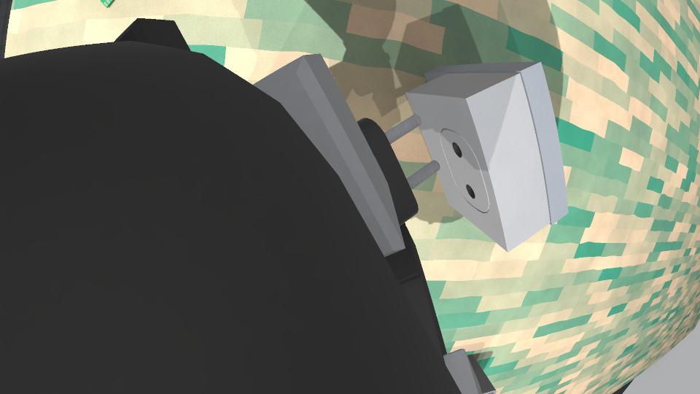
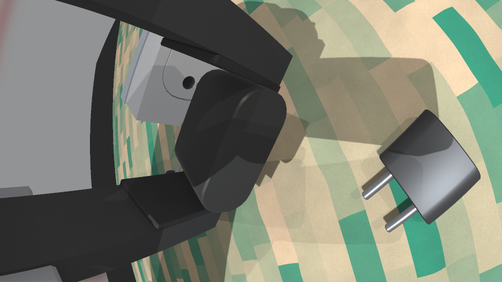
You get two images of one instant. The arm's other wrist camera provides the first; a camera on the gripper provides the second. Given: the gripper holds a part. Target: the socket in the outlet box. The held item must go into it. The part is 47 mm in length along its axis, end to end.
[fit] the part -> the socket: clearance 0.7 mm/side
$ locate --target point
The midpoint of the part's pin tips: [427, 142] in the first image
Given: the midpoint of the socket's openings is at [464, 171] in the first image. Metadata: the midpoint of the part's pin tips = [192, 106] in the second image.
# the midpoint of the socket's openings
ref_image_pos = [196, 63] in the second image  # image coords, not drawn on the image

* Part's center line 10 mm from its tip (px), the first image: [407, 156]
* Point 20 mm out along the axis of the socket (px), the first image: [420, 195]
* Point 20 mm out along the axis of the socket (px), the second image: [219, 75]
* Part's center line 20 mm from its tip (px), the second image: [208, 122]
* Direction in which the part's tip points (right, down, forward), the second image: [-0.51, -0.42, 0.75]
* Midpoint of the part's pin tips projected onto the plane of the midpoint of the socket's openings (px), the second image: [183, 98]
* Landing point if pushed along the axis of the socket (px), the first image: [450, 130]

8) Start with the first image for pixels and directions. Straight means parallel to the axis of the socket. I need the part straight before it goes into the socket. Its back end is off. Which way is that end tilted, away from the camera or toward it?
Toward the camera.

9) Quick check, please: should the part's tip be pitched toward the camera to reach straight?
Yes

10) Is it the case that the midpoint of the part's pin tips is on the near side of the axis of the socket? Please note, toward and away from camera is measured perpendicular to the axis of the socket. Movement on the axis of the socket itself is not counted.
Yes

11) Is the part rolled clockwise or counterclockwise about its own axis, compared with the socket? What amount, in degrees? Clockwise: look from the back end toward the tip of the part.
0.9° clockwise

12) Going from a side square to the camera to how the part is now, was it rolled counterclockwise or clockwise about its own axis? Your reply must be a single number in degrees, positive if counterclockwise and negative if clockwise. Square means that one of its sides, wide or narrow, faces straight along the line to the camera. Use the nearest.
-23.6

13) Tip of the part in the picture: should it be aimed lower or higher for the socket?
lower

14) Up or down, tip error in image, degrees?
Up 6.5°
